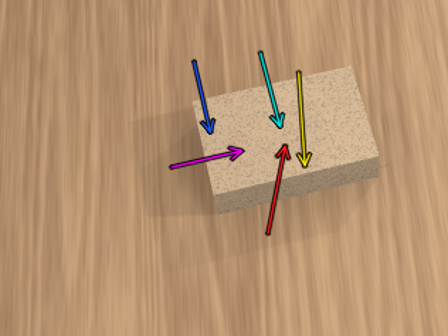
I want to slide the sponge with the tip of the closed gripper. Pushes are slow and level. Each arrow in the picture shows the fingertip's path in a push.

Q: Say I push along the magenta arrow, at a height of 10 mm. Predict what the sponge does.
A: It slides along with almost no turn.
